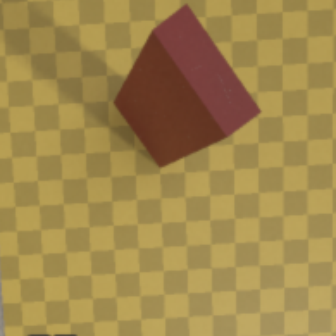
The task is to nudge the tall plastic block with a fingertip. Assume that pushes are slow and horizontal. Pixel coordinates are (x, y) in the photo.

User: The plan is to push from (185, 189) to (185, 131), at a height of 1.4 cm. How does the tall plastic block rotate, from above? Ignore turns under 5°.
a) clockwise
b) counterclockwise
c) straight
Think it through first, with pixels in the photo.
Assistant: In the photo, it goes mostly up.
The center of mass is at (170, 106). Projected to the push's height, it's at (152, 122).
The push's line passes right of the center of mass.
Pushing up, right of the center of mass, turns it counterclockwise.
Answer: b
